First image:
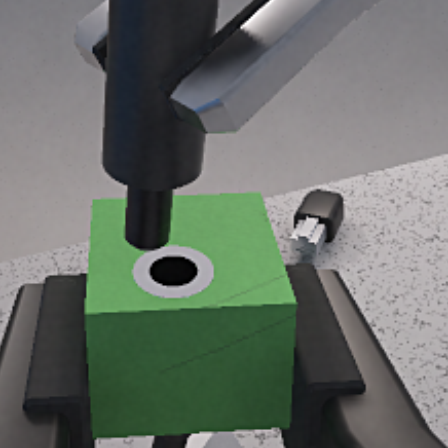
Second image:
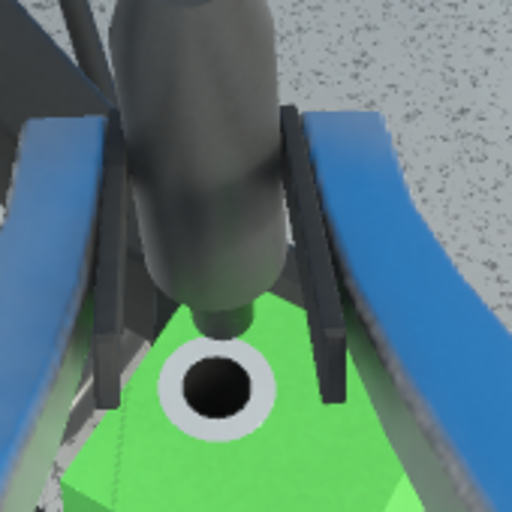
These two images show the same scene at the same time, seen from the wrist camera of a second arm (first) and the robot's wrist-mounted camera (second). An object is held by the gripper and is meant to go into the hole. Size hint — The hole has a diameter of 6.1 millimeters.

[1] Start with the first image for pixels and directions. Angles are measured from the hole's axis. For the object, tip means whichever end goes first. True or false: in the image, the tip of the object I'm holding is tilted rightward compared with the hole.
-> False

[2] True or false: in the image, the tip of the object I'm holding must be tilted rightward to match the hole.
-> True

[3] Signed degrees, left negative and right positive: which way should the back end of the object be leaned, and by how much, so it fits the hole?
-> -5°

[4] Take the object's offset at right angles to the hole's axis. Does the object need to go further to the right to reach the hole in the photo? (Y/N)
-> Y

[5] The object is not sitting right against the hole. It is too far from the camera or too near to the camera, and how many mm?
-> Too near to the camera, by 1.4 mm.
